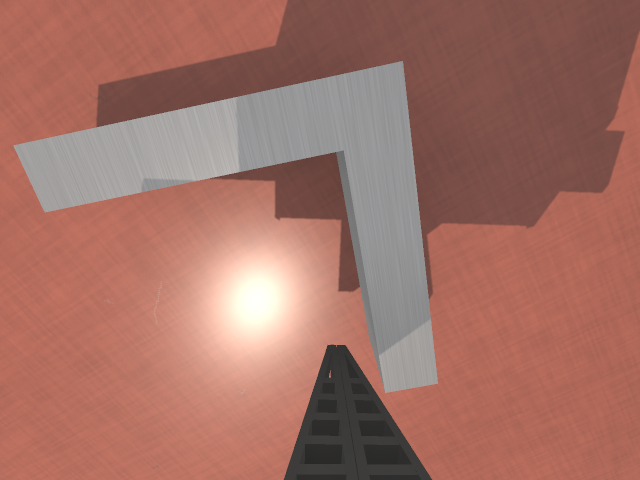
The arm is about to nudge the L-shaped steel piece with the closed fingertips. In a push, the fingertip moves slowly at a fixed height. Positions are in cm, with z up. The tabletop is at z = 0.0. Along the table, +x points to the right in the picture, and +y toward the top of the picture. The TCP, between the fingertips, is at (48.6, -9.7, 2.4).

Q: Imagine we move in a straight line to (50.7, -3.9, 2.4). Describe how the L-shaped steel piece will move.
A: It slides, and turns counterclockwise by about 30° (seen from above).

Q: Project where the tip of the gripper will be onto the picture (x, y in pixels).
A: (411, 173)

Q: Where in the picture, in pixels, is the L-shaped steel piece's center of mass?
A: (303, 198)

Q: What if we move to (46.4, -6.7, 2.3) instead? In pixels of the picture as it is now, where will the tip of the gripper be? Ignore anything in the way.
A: (263, 266)

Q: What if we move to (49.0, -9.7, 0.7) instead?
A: (342, 322)

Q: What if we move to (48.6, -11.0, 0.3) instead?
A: (332, 346)

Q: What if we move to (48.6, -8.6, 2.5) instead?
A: (337, 324)
